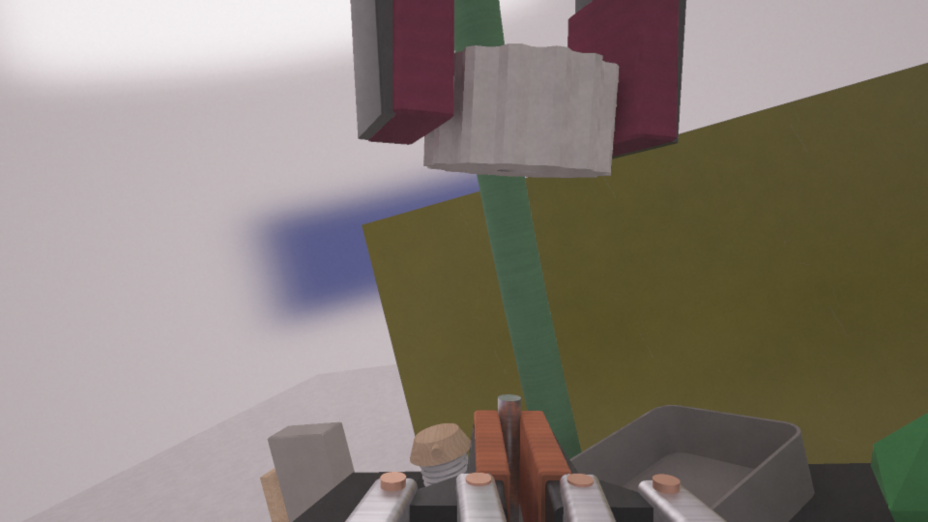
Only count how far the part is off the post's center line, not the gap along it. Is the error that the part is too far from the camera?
No
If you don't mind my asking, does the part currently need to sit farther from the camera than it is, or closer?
farther
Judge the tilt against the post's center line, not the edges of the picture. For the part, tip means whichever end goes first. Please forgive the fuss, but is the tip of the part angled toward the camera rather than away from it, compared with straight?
No
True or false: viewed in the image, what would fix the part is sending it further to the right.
False
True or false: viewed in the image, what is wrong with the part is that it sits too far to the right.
True
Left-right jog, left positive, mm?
1.0 mm
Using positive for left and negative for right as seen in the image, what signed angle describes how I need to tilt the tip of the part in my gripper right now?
-2.9°
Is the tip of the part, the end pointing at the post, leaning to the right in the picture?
No
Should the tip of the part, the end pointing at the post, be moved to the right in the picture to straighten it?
Yes
